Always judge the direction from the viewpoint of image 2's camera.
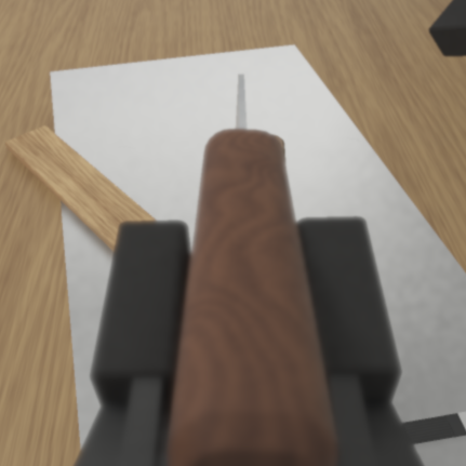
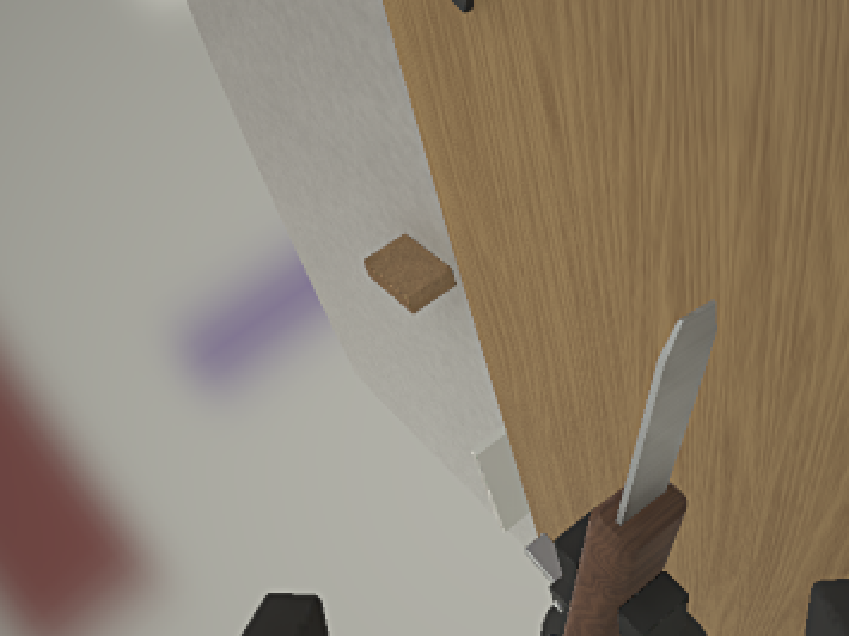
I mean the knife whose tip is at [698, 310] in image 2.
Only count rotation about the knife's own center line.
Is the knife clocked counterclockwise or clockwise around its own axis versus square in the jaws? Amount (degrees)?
counterclockwise, 4°
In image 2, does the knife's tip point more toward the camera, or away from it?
toward
